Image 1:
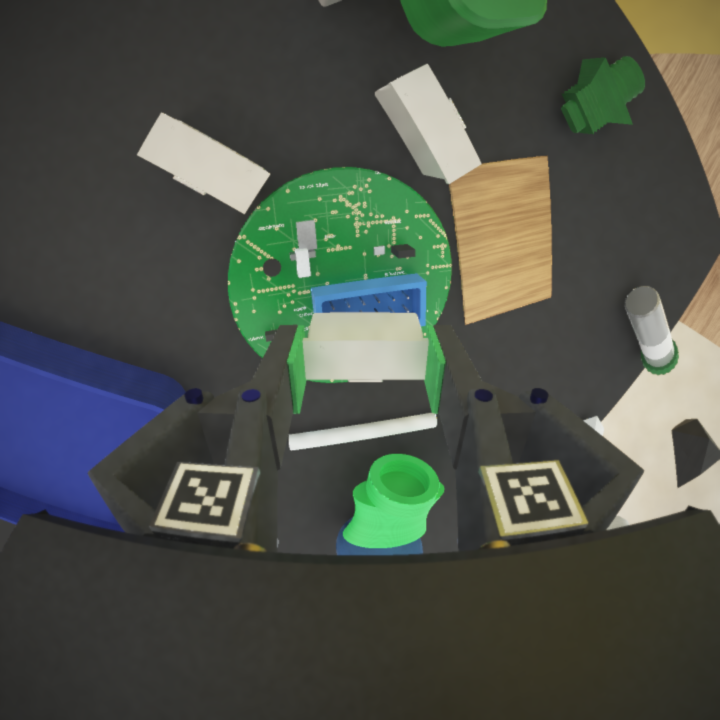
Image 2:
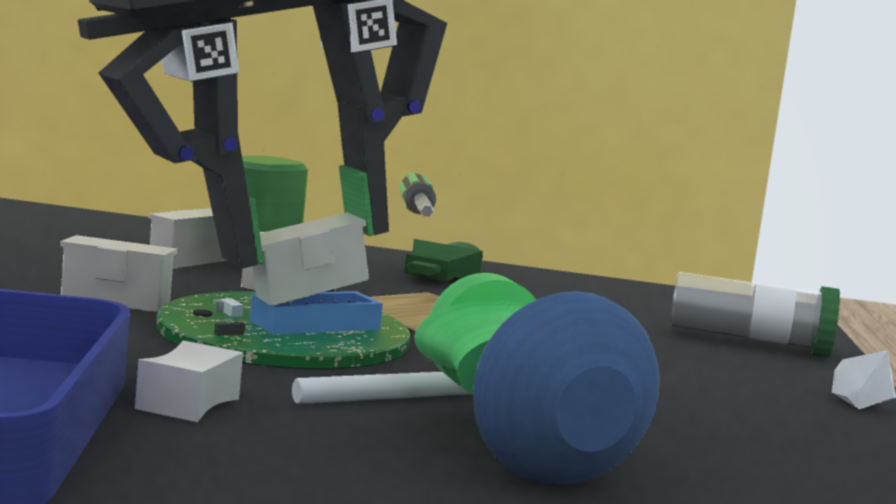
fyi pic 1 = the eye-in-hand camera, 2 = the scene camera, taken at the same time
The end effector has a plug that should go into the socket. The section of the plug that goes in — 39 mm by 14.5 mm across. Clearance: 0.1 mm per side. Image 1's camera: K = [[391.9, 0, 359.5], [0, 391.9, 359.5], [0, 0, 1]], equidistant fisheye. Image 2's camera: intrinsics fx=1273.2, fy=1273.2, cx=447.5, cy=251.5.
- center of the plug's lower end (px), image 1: [364, 329]
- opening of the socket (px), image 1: [373, 311]
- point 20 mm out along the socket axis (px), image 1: [389, 334]
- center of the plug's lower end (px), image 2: [313, 288]
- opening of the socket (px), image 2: [318, 298]
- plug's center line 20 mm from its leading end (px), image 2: [306, 235]
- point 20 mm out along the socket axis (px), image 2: [323, 245]
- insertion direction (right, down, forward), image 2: [-0.11, 0.98, 0.17]
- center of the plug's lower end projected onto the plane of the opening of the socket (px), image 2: [311, 302]
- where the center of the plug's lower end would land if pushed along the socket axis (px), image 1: [361, 324]

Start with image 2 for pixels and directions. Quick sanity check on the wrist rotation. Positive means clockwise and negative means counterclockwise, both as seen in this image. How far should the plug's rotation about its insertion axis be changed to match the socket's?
-3°

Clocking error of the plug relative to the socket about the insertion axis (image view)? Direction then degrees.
CW 3 deg

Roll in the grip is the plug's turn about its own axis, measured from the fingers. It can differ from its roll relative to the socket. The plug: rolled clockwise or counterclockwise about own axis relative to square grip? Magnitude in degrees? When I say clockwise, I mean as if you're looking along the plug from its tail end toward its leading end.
0°

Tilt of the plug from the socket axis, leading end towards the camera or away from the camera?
away

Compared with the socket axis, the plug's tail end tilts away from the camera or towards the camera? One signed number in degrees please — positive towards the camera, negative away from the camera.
7

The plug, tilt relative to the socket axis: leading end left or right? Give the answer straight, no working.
right

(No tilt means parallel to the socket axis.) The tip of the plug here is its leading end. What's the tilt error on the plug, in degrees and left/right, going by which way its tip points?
12° right

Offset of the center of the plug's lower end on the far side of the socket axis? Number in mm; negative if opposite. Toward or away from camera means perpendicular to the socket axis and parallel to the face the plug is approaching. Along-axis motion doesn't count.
-6

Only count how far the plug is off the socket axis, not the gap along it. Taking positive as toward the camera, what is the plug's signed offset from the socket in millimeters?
+6 mm

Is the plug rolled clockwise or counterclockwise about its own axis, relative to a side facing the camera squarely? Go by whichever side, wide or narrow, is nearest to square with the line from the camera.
counterclockwise

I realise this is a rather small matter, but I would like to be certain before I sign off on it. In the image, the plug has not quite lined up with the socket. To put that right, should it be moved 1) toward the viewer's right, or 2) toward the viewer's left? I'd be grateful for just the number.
1

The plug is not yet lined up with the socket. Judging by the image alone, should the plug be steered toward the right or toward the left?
Toward the right
